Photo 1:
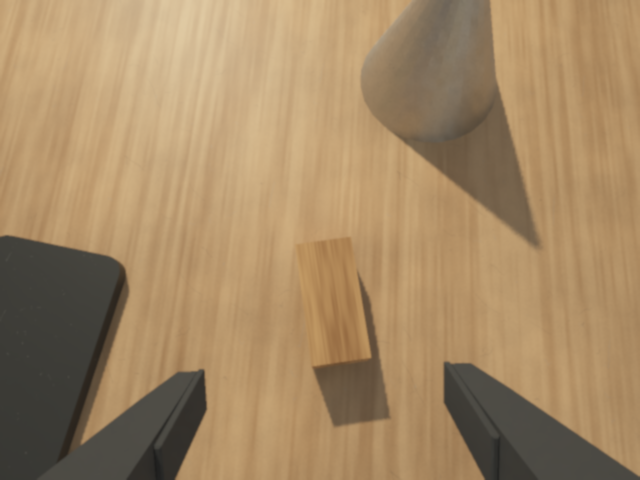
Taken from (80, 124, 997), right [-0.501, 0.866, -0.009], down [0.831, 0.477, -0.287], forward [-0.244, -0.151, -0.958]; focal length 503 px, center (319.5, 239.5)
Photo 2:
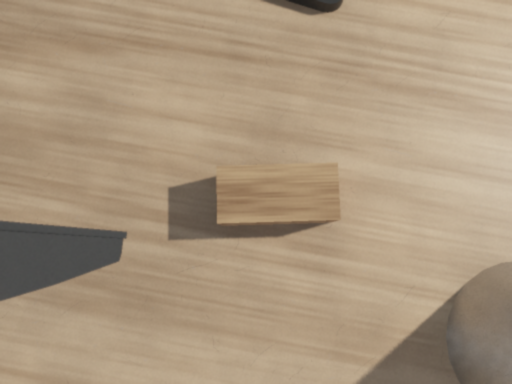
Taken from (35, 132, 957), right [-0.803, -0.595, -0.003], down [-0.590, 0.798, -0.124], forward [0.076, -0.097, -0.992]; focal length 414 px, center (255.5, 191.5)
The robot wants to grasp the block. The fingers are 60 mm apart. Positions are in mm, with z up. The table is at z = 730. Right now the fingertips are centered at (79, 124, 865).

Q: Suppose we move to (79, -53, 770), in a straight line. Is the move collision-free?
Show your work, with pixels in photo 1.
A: Path of the gripper's tip: (324, 385) to (10, 199)
Height above the table: 135 mm to 40 mm
Nothing is in the way.
Answer: Yes.

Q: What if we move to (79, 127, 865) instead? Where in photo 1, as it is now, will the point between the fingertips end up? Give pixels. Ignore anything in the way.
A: (336, 392)

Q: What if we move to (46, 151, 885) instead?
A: (506, 312)

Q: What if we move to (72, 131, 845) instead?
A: (358, 378)

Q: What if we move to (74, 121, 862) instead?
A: (324, 360)
